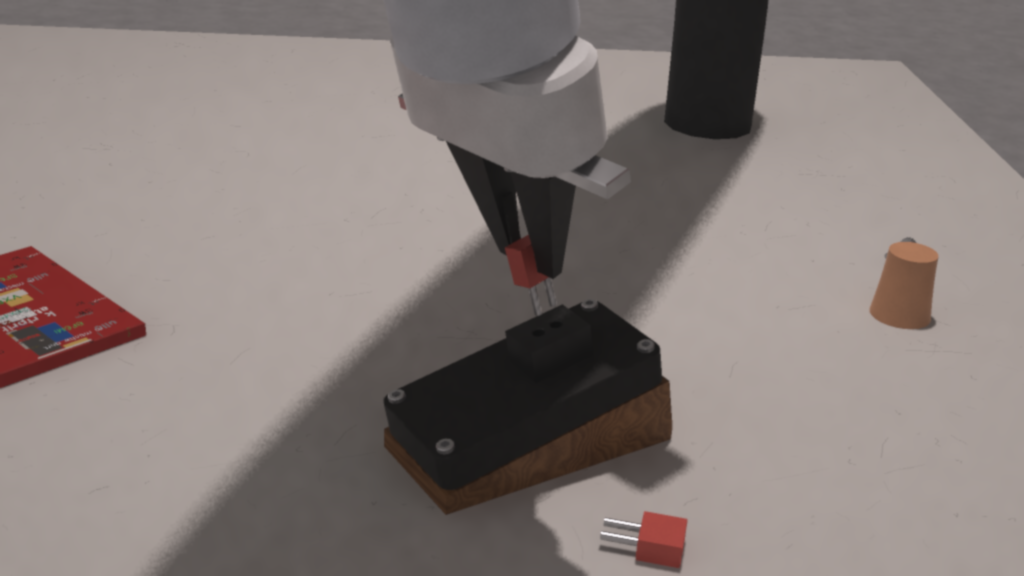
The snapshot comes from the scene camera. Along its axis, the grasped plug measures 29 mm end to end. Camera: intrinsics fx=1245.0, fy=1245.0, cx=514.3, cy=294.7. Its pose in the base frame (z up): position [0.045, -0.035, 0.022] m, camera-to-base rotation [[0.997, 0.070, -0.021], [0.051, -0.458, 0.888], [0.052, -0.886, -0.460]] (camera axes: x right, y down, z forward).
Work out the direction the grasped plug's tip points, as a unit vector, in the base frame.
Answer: [0.28, -0.05, -0.96]
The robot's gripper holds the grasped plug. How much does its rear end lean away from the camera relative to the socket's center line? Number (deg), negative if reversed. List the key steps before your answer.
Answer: If it were straight, the grasped plug would be seen about 56° from end-on
It's seen about 66° from end-on
Its rear end leans 66 - 56 = 10° further from the camera, so its tip points nearer to the camera
So: 10
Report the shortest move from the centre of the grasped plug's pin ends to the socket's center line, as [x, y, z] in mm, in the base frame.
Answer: [-0.1, -2.2, -0.3]
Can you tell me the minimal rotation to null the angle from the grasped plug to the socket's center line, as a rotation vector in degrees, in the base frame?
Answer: [9, 7, 2]
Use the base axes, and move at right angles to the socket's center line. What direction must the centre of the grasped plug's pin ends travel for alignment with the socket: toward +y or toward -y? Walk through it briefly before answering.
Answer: Move to the right ≈ -0.4 mm, along [0.98, 0.09, 0.18]
Move further from the camera ≈ -2.2 mm, along [-0.11, 0.99, 0.10]
y: -0.4 × 0.09 + -2.2 × 0.99 = -2.2 mm
So: -y
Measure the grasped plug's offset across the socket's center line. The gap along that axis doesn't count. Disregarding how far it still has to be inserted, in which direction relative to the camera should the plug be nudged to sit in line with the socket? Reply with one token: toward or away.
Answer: toward
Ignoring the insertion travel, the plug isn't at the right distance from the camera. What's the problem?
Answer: It's too far from the camera.
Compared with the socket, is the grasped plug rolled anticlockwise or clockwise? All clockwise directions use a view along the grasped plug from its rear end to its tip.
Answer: anticlockwise
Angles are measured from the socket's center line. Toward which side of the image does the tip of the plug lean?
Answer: Right
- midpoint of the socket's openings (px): (547, 327)
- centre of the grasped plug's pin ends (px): (545, 309)
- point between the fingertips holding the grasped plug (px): (530, 263)
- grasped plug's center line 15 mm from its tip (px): (537, 273)
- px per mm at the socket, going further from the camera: 1.5
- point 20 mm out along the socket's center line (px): (541, 284)
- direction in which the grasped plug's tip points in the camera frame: [0.23, 0.89, 0.40]
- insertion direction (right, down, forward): [0.12, 0.83, 0.55]
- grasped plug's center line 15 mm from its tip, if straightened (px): (541, 276)
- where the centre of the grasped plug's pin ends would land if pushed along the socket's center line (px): (547, 324)
